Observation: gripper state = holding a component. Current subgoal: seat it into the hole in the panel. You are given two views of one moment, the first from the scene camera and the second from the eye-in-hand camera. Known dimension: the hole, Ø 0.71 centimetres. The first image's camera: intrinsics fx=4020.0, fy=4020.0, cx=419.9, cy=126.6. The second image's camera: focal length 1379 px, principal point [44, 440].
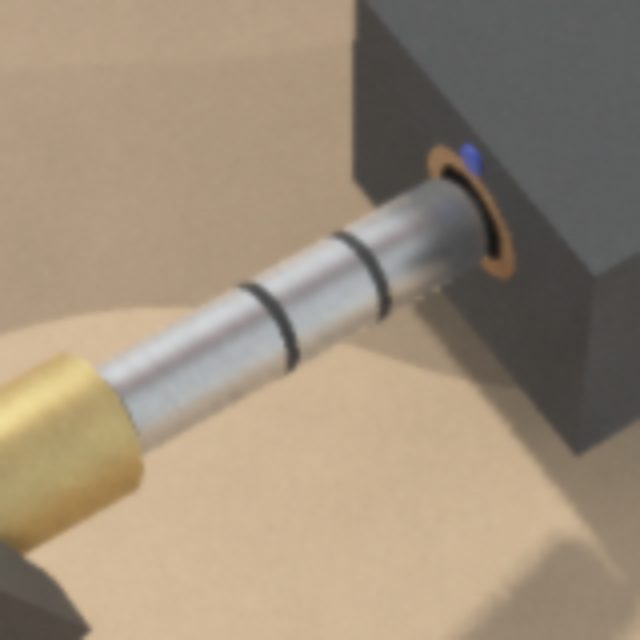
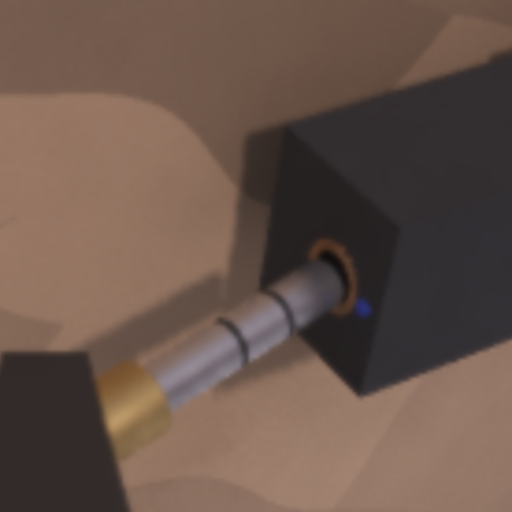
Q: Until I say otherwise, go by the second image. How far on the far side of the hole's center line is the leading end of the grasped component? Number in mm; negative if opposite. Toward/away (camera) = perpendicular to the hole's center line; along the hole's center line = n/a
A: 0.0
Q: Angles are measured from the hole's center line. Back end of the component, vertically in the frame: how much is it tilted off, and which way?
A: 10.8°, down
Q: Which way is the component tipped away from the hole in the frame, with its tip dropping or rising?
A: rising
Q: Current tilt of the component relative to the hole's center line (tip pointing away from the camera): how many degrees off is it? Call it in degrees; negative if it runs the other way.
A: +3.8
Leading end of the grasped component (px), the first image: [465, 216]
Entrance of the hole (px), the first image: [471, 212]
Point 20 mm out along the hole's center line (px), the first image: [212, 361]
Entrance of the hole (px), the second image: [332, 277]
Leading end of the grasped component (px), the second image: [329, 279]
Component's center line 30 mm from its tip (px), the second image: [144, 397]
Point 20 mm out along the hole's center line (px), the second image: [194, 325]
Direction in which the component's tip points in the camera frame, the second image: [0.79, -0.49, 0.38]
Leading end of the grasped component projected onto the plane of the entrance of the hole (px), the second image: [333, 278]
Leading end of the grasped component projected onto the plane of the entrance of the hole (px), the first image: [472, 212]
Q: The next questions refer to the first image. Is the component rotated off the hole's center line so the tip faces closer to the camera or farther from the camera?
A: Farther
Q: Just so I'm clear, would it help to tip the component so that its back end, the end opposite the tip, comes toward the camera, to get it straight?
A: No
